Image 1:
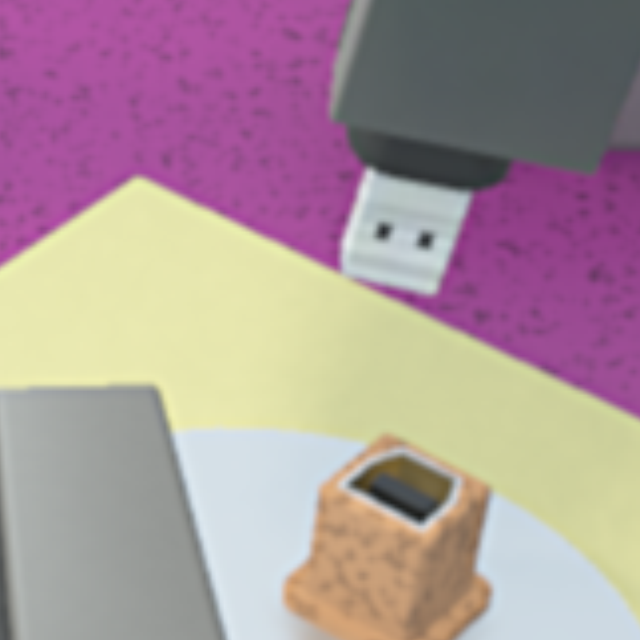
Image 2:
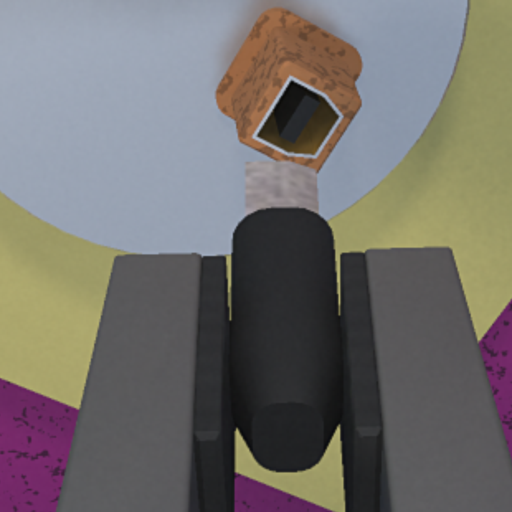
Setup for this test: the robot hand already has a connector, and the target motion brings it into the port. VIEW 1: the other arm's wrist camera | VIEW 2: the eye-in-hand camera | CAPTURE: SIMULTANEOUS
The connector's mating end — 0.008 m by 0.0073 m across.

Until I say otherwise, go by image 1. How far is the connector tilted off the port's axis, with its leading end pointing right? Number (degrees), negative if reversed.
-7.6
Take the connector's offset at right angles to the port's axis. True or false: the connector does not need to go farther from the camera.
False
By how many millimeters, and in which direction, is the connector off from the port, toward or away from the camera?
5.6 mm toward the camera
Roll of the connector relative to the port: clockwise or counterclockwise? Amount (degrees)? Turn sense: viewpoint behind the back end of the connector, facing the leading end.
32.5° counterclockwise
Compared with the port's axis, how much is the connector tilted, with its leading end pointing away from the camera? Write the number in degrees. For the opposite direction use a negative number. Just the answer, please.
4.7
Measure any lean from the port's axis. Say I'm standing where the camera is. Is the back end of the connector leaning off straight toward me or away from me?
Toward
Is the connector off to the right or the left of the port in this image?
The left
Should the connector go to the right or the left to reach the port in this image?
The right
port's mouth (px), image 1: [406, 485]
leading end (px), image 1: [389, 258]
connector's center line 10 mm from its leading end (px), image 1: [419, 168]
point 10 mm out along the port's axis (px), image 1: [420, 402]
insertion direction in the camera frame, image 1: [-0.01, 0.75, 0.66]
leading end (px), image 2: [281, 191]
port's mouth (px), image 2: [300, 122]
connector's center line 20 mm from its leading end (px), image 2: [284, 311]
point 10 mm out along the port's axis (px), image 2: [310, 156]
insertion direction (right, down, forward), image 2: [-0.11, -0.53, 0.84]
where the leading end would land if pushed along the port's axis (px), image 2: [257, 86]
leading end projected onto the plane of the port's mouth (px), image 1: [347, 515]
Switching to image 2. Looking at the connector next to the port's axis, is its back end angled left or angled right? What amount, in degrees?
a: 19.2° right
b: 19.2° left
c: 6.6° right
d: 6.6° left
d
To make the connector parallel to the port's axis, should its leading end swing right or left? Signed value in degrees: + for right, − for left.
-6.6
